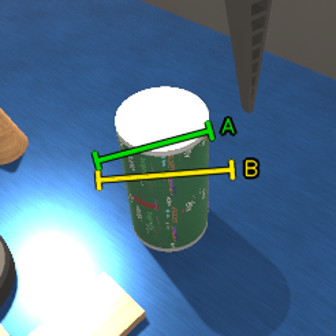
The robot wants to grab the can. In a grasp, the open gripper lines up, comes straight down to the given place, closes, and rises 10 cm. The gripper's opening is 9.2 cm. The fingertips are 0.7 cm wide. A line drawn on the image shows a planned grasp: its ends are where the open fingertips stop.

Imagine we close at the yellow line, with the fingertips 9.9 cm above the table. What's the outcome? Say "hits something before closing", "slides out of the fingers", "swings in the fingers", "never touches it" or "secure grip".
slides out of the fingers
